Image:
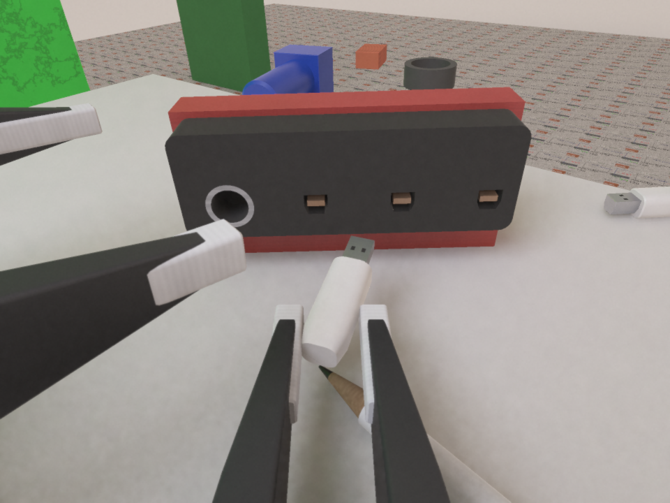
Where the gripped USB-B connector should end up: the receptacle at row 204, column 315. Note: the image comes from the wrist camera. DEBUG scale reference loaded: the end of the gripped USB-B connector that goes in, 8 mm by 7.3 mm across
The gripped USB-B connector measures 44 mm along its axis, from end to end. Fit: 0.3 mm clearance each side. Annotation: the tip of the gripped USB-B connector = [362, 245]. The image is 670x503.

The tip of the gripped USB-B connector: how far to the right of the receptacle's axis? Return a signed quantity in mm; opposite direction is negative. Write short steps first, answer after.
Tip at [362, 245], receptacle at [315, 204]
Gap along the axis ≈ 20.6 mm
Pushed straight in, it lands at [359, 213]
Its miss has a component of 43.4 px to the right
Scale that way ≈ 2.71 px/mm
Offset = 43.4 / 2.71 = 16.0 mm
Answer: 16.0
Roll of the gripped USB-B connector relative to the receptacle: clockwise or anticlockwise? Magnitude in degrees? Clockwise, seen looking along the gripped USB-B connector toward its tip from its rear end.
2° clockwise
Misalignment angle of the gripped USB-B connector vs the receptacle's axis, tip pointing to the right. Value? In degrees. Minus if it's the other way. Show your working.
Tip at [362, 245]
30 mm back along its center line: [335, 314]
If it were straight, that would be at [368, 306]
The difference has a component of 33.2 px to the left
At about 3.49 px/mm, that's 33.2 / 3.49 = 9.5 mm
Its rear end leans asin(9.5 / 30) = 18° that way, so its tip points to the right
Answer: 18
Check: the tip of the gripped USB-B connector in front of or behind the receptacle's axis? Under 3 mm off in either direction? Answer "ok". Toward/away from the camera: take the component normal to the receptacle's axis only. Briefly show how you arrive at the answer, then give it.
Tip at [362, 245], receptacle at [315, 204]
Gap along the axis ≈ 20.6 mm
Pushed straight in, it lands at [359, 213]
Its miss has a component of 10.3 px away from the viewer
Scale that way ≈ 2.35 px/mm
Offset = 10.3 / 2.35 = 4.4 mm
Answer: Behind
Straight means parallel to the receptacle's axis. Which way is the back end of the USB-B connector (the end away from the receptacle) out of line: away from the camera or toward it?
Away from the camera
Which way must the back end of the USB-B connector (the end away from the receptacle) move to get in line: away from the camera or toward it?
Toward it
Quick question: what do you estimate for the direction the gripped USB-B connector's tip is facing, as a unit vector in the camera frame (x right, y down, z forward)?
[0.31, -0.68, 0.67]
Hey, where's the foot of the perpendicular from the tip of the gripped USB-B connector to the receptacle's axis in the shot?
[314, 235]
